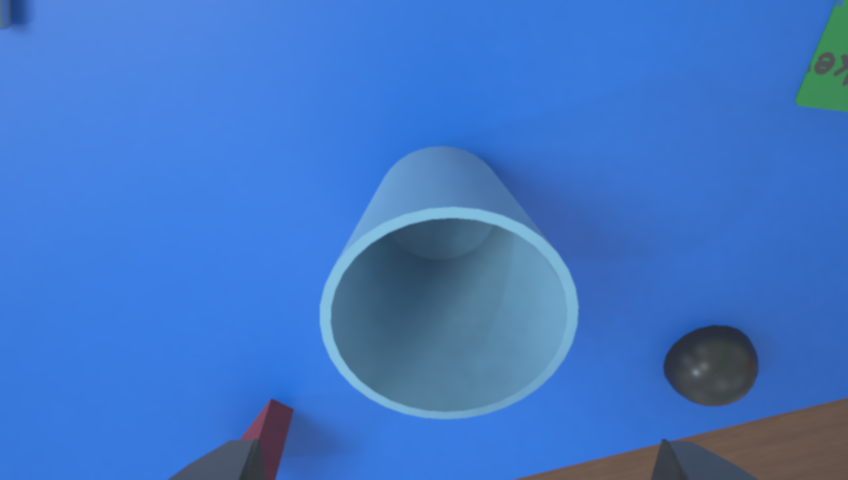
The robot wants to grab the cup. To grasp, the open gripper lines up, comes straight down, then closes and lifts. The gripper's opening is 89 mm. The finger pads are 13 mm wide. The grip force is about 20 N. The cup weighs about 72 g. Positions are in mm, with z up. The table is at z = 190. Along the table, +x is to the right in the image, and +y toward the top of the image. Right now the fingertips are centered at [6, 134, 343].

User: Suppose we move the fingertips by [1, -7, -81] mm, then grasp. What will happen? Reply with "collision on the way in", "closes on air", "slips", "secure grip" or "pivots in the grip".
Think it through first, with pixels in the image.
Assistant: Open fingertips: [322, 289] and [572, 290]
Their height above the table: 72 mm
Way in: clear.
The fingers overlap it by 20 mm from their tips.
Width at the pads: 82 mm
Once gripped, the pads press on it head-on.
Weight: about 72 g
Center of mass: [443, 251], 4 mm horizontally from the middle of where it's gripped
The pads can hold that.
Answer: secure grip

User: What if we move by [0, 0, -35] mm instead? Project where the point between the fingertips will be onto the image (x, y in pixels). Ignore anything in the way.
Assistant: [452, 358]

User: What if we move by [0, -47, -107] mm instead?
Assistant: [441, 336]

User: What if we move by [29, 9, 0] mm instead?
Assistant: [595, 428]

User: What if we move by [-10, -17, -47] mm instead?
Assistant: [418, 375]

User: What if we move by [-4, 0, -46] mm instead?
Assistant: [436, 335]

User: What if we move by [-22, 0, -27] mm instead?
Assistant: [371, 378]

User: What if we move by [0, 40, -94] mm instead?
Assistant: [446, 152]
